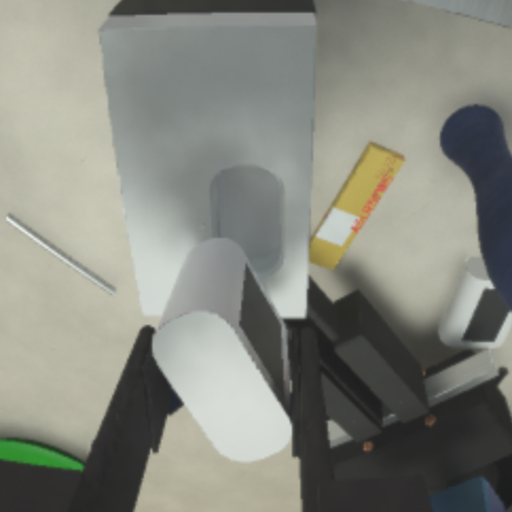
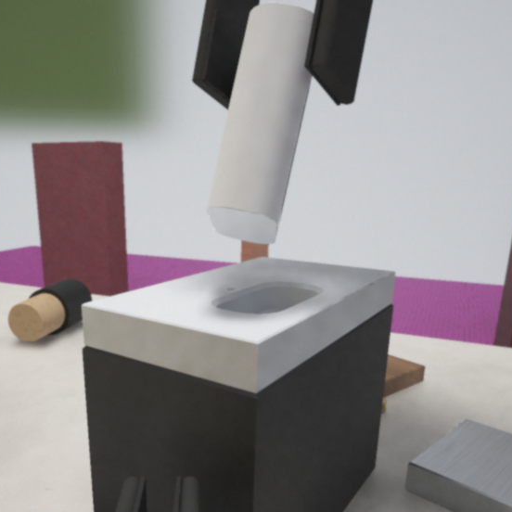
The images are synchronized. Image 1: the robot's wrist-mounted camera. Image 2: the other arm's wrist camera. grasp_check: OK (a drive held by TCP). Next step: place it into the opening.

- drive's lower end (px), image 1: [235, 300]
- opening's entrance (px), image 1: [248, 226]
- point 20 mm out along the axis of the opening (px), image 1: [245, 271]
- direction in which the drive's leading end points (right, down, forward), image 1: [-0.01, -0.17, 0.99]
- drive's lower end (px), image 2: [243, 227]
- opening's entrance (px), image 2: [270, 295]
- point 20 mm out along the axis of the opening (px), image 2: [273, 224]
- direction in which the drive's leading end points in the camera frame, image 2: [-0.22, 0.98, 0.01]
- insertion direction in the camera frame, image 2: [0.00, 0.96, 0.29]
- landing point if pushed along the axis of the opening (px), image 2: [241, 301]
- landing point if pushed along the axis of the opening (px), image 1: [239, 254]
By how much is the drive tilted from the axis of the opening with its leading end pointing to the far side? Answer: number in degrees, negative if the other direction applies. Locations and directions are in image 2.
-18
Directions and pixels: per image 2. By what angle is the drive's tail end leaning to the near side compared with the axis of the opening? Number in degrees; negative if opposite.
-18
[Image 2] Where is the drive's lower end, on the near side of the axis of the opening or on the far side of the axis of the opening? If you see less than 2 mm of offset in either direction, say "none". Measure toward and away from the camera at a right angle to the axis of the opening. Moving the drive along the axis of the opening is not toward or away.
near side
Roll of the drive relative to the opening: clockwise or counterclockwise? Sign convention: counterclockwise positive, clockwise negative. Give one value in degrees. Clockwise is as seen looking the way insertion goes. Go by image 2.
27
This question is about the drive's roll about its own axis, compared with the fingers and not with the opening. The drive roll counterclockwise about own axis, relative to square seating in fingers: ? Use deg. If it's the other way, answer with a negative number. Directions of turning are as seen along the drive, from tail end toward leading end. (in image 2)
27
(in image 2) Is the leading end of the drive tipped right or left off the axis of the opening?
left
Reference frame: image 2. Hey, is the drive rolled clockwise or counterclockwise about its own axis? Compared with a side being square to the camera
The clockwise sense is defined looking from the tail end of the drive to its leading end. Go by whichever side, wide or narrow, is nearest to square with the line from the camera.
clockwise
